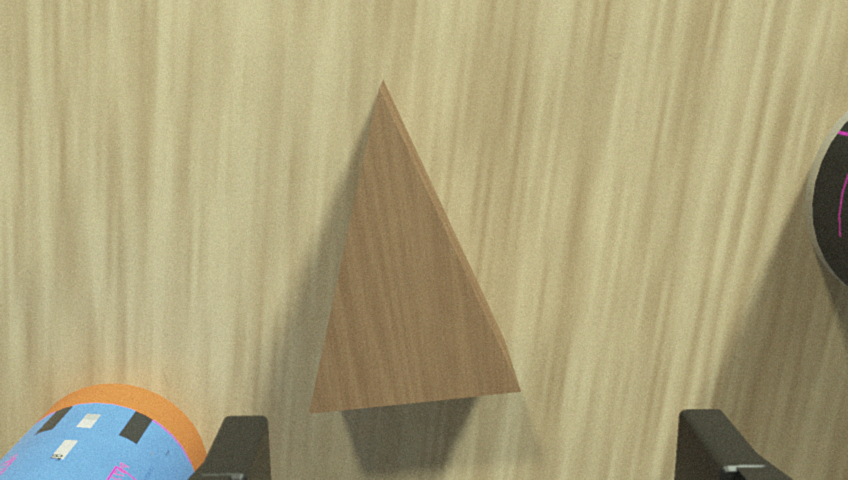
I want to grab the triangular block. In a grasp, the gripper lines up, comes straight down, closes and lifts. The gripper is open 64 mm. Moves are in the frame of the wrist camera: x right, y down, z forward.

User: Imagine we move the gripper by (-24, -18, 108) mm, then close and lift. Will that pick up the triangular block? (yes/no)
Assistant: no

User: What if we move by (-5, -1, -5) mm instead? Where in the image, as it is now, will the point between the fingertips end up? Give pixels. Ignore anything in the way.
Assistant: (445, 470)

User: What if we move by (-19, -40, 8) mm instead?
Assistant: (356, 214)

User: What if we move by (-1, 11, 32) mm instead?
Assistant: (458, 477)

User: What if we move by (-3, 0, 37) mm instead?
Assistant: (445, 417)

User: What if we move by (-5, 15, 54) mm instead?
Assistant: (438, 467)

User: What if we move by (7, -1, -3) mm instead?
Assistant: (522, 463)
